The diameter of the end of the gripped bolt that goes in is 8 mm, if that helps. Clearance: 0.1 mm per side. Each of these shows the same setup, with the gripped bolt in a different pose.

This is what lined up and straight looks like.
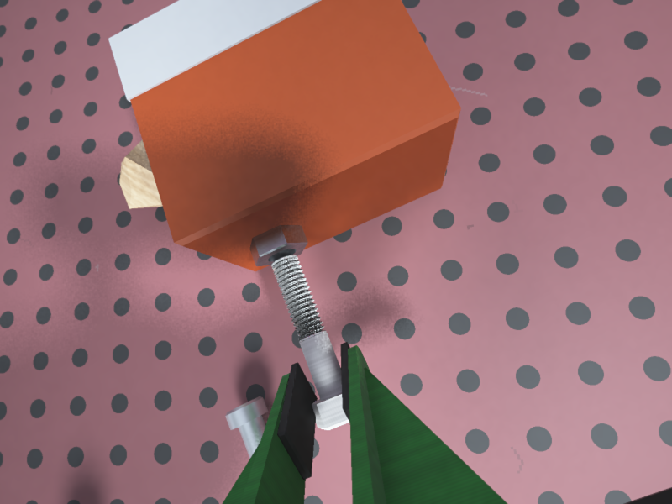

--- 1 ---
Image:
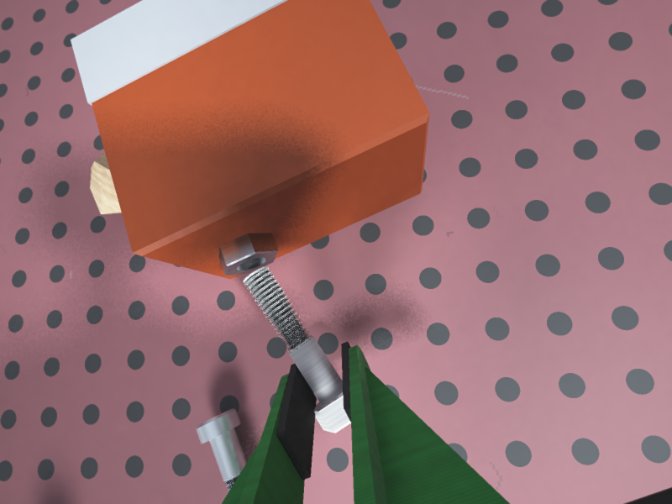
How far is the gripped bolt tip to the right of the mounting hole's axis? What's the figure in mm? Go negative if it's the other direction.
0.0
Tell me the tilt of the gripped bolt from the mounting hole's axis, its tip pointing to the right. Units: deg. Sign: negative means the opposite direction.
-13
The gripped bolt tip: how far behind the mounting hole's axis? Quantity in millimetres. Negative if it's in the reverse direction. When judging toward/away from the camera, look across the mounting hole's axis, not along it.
0.0
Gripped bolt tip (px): (255, 273)
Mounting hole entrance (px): (251, 264)

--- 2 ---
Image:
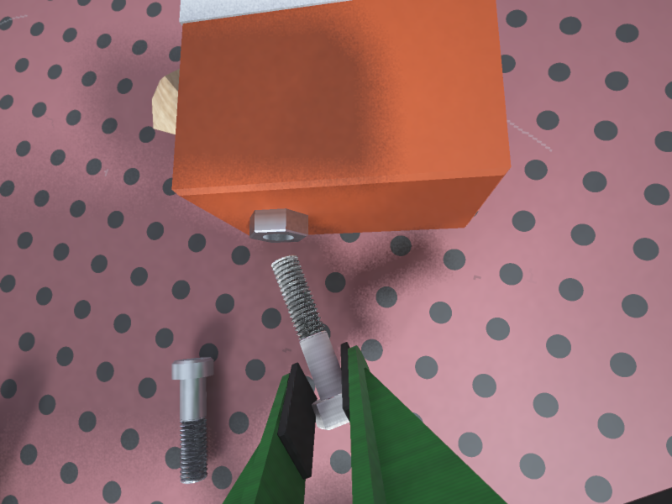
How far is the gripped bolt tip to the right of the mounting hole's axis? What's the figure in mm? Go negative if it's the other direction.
1.7
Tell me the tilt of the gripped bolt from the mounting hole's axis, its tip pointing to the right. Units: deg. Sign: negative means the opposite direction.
-20
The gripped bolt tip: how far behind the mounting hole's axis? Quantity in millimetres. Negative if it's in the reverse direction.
5.1
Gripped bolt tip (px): (284, 260)
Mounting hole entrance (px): (278, 237)
